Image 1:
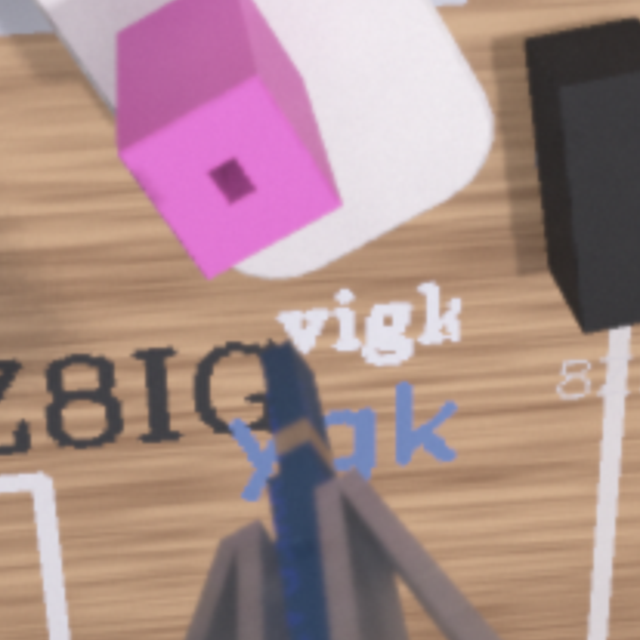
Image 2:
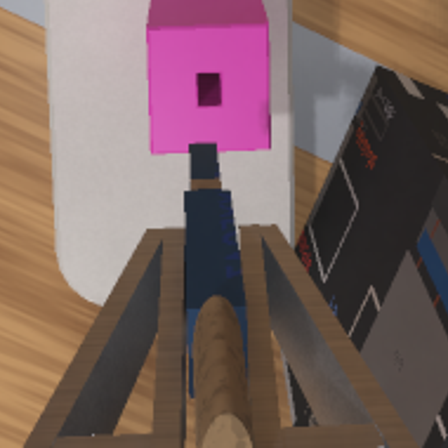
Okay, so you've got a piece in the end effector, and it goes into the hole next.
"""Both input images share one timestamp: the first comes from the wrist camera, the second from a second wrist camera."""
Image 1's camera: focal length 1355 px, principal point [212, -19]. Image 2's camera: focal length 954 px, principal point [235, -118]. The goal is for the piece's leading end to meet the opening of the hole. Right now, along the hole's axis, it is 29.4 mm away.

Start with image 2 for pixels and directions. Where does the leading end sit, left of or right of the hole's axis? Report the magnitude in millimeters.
1.2 mm left
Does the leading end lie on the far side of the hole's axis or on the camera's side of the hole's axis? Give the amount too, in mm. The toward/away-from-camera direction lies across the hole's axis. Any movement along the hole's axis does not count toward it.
2.4 mm to the camera's side
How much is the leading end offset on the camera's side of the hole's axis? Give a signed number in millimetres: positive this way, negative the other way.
2.4
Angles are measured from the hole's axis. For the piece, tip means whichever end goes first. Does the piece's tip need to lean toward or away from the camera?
It needs to lean toward the camera.
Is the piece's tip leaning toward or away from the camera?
It's leaning away from the camera.
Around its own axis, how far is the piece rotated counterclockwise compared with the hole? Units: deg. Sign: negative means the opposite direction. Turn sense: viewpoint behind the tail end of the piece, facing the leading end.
0
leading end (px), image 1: [286, 362]
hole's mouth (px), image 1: [232, 182]
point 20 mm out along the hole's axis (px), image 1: [249, 288]
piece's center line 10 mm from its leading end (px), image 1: [302, 443]
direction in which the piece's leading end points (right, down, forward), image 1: [-0.07, -0.39, 0.92]
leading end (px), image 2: [203, 161]
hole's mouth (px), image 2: [209, 90]
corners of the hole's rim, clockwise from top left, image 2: [197, 74], [220, 73], [221, 105], [198, 106]
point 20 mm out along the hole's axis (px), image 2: [213, 147]
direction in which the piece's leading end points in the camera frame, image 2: [-0.06, -0.09, 0.99]
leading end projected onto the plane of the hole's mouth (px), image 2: [199, 73]
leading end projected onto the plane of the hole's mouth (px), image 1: [253, 193]
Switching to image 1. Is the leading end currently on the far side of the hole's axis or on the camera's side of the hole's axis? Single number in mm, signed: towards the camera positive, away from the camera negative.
-1.8
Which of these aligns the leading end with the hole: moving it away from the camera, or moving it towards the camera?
towards
